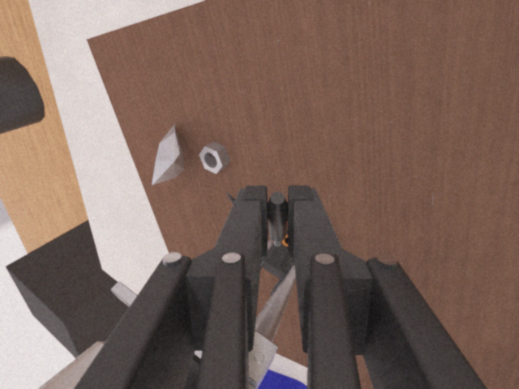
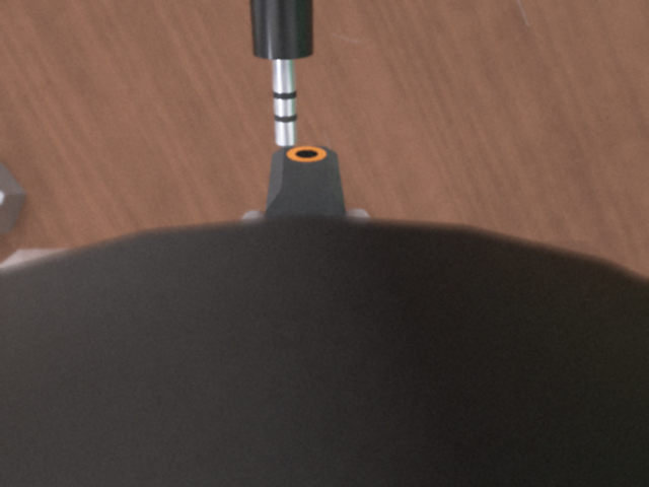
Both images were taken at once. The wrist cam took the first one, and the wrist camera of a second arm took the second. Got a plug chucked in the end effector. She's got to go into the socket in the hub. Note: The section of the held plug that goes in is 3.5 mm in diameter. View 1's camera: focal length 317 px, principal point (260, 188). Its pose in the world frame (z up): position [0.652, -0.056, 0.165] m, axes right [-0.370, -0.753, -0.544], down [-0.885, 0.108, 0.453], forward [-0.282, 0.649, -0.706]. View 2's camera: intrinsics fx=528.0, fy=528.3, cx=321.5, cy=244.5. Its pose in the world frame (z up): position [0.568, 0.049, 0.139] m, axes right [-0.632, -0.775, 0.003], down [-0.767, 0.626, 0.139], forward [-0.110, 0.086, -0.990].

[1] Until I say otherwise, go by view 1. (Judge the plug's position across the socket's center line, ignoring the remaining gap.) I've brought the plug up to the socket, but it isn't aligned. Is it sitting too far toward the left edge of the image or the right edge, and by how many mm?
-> The left edge, 5.6 mm

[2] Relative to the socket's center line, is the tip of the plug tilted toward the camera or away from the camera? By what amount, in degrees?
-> 0°

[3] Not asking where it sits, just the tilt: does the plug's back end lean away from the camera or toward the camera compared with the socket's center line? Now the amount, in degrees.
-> 0°

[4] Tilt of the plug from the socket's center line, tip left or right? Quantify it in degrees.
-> 0°

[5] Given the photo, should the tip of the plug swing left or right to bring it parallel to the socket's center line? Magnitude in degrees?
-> 0°

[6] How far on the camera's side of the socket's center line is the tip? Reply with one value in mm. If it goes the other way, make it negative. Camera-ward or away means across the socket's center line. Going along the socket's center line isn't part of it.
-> 3.6

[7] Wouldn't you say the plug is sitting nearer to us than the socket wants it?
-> Yes
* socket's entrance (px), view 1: (288, 240)
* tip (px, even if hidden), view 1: (277, 243)
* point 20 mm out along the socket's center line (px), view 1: (289, 226)
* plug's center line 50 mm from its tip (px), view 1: (277, 198)
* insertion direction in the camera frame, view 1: [0.05, 0.51, 0.86]
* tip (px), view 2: (286, 144)
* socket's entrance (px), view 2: (306, 154)
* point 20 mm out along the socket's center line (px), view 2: (304, 30)
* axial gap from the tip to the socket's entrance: 4.0 mm
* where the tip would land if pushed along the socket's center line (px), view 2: (287, 168)
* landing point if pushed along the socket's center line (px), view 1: (277, 246)

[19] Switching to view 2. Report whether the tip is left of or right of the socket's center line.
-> left

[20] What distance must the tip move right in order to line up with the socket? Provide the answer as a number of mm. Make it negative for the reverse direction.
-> 3.3
